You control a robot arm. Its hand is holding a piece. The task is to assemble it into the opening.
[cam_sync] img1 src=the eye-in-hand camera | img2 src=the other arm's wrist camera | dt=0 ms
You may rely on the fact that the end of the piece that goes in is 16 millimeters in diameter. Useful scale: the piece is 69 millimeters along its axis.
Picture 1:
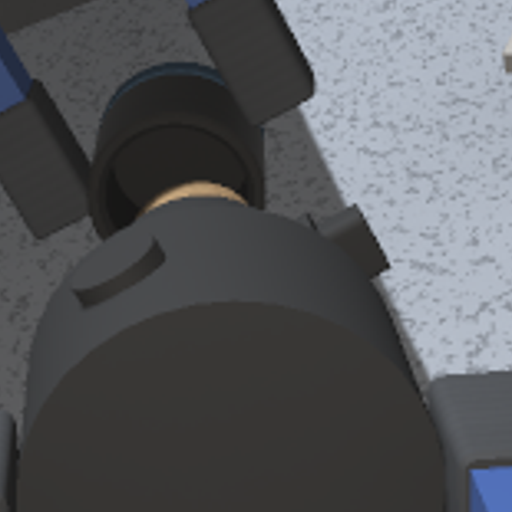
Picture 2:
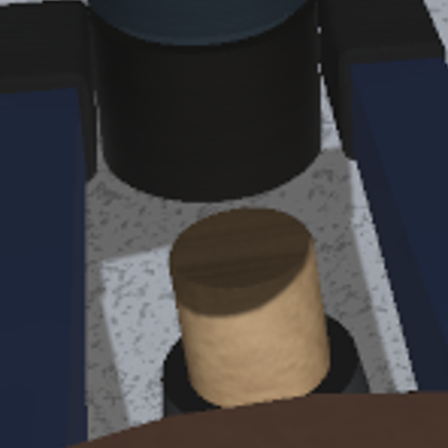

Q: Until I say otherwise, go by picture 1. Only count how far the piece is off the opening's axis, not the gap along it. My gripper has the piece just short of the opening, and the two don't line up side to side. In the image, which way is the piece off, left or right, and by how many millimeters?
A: Right, 3 mm

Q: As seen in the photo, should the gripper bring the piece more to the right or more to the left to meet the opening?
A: It should bring it more to the left.

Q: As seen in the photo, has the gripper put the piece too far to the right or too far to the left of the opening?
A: It has put it too far to the right.

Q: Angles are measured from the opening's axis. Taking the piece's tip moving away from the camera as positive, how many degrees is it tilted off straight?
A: 3°

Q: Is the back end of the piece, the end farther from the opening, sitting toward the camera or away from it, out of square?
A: Toward the camera

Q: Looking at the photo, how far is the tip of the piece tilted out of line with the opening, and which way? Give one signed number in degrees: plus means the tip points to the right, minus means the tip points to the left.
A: -4°
